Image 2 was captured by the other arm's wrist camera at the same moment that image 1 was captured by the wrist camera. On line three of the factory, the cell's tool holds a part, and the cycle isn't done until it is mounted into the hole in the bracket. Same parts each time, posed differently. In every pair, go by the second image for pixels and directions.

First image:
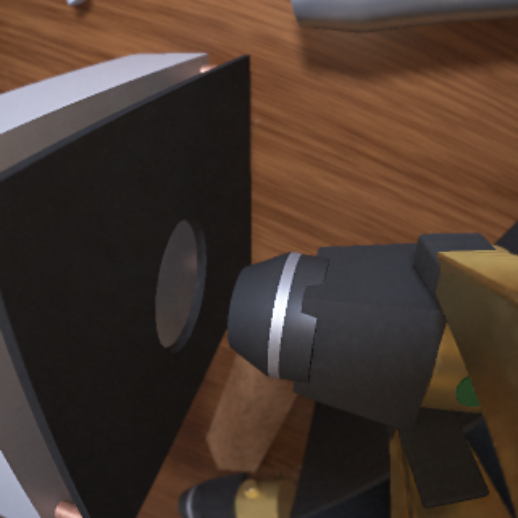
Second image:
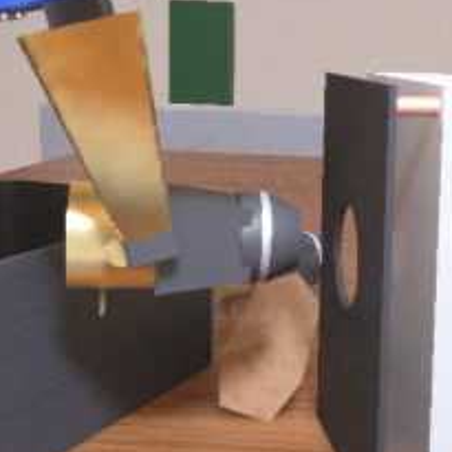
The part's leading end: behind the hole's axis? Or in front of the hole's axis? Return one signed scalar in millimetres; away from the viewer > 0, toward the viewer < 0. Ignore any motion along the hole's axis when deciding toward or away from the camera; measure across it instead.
-1.6
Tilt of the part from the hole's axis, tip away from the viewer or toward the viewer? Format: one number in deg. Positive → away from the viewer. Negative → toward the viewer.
-0.2
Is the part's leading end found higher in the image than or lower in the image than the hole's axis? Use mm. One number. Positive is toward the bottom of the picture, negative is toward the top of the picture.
-5.5
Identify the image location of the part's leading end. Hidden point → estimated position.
[296, 237]
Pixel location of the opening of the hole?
[345, 254]

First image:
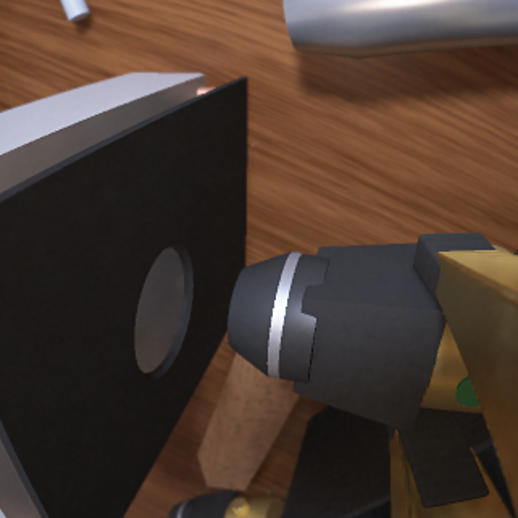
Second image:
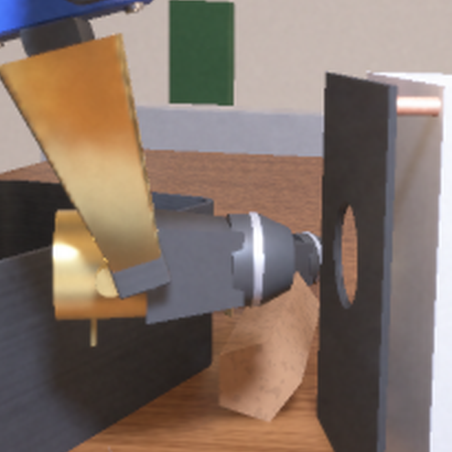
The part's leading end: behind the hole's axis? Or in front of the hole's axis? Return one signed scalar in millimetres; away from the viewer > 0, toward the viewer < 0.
-5.7
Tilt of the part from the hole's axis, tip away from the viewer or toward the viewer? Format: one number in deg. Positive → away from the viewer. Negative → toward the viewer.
0.0
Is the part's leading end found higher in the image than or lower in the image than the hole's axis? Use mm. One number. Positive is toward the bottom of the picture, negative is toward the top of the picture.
0.8
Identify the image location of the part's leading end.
[289, 258]
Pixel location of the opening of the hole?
[345, 254]

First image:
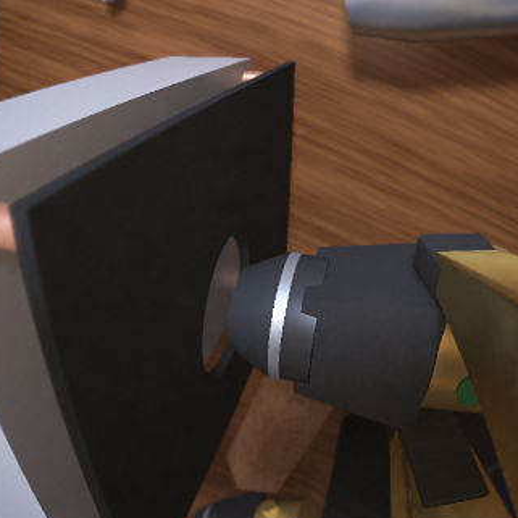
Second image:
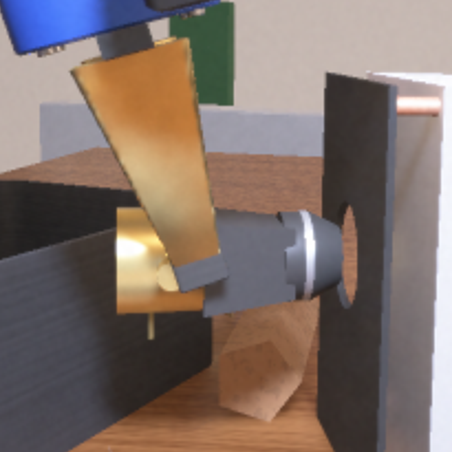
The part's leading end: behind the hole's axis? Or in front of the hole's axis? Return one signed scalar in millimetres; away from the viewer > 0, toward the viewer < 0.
0.0
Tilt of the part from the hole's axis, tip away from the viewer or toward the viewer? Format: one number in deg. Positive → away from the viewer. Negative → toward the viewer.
0.0
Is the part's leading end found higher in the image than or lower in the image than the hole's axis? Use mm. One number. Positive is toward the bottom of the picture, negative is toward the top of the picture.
0.0
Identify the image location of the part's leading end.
[337, 254]
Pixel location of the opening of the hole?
[345, 254]

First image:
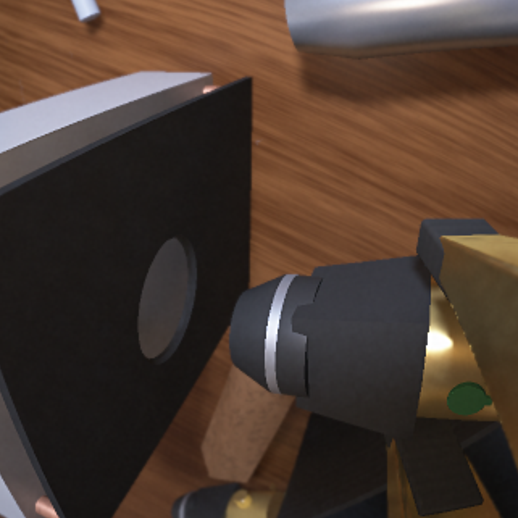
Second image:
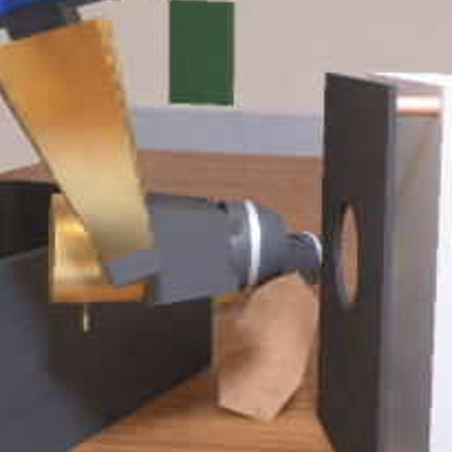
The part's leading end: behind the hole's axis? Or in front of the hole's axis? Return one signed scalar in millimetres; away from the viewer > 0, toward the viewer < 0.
0.8
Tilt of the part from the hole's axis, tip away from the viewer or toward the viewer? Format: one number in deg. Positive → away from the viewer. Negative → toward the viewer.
7.2
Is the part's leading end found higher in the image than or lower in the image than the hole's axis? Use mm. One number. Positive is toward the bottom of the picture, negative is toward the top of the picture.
-3.2
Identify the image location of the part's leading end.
[279, 245]
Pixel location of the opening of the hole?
[345, 254]

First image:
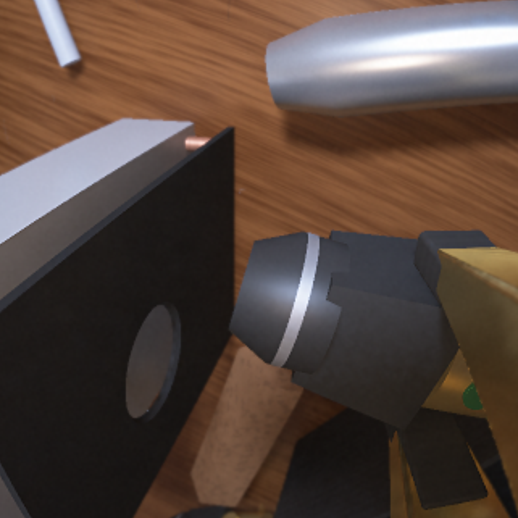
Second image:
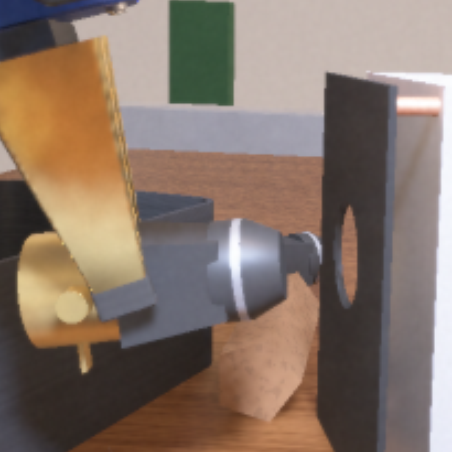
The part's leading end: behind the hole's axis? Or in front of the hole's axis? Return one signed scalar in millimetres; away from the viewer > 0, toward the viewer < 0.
-32.1
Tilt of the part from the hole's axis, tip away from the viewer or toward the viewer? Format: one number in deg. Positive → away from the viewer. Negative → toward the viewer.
-14.5
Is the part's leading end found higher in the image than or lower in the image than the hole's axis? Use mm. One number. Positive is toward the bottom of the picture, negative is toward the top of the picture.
2.4
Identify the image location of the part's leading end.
[283, 265]
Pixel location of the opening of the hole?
[345, 254]

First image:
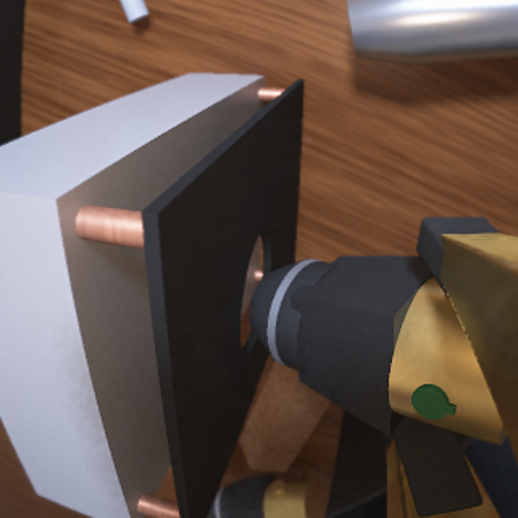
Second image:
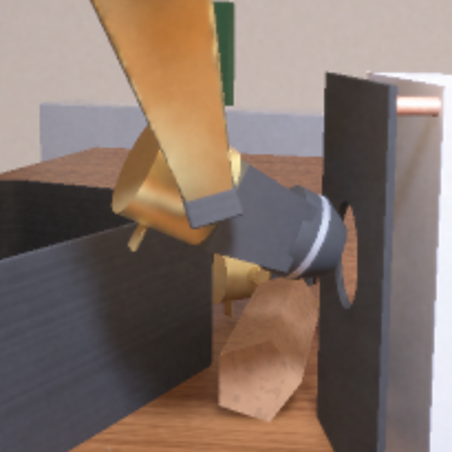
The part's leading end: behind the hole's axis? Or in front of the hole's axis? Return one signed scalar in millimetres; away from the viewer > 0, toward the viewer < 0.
1.7
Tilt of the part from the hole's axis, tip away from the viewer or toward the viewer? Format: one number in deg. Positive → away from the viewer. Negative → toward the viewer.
16.7
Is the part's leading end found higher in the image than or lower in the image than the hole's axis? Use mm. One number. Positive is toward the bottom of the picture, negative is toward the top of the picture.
-1.8
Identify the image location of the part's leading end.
[329, 249]
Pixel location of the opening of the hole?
[345, 254]
